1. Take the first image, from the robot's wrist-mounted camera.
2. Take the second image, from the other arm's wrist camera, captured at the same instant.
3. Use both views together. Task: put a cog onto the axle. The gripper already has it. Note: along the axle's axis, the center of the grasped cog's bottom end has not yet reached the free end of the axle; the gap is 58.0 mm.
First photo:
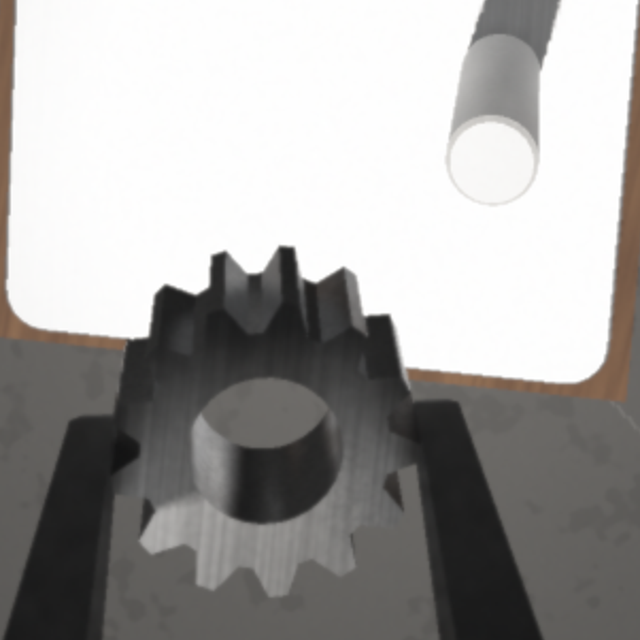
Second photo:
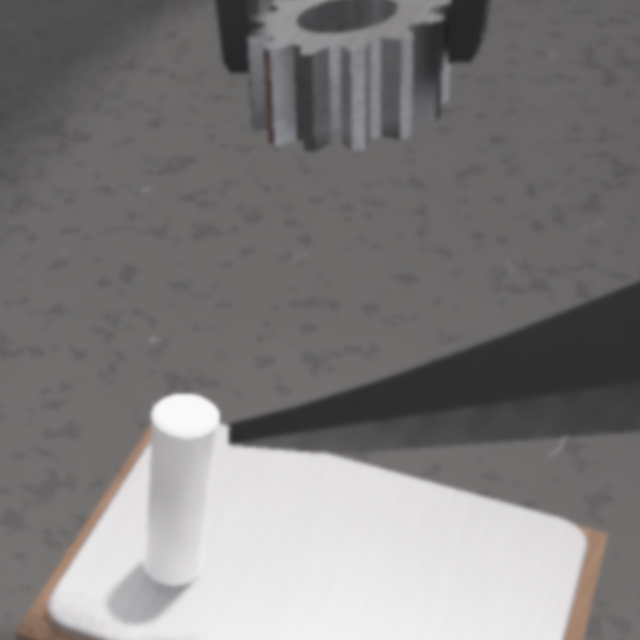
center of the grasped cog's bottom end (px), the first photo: (264, 381)
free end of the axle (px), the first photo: (491, 162)
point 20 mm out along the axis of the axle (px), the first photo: (486, 223)
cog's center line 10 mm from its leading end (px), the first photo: (265, 434)
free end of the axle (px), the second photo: (185, 412)
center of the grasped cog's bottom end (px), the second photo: (347, 109)
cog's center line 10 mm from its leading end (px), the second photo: (346, 36)
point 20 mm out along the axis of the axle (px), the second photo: (194, 318)
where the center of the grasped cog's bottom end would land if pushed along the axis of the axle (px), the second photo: (291, 433)
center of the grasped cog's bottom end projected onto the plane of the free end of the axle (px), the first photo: (339, 166)

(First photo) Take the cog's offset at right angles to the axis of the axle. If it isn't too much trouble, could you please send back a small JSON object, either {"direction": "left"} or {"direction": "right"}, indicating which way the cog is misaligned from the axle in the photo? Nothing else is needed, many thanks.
{"direction": "left"}

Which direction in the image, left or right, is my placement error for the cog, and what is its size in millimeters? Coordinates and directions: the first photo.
Left, 17.8 mm

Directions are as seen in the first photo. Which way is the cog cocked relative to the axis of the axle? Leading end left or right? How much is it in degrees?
left, 9°

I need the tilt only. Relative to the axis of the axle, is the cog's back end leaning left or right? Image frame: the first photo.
right

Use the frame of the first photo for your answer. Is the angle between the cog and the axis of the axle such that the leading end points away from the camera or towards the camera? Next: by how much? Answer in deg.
away, 2°

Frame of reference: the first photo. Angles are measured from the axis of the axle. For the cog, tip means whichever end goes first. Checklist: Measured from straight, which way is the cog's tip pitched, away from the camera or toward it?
The tip is pitched 2° away from the camera.

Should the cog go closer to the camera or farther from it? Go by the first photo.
Closer

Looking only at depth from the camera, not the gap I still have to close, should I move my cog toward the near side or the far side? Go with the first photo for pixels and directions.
Toward the near side.

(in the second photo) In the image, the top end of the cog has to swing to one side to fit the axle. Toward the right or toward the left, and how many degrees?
Toward the right, 9°

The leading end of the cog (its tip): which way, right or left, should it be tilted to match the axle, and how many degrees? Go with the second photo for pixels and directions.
Left, 9°
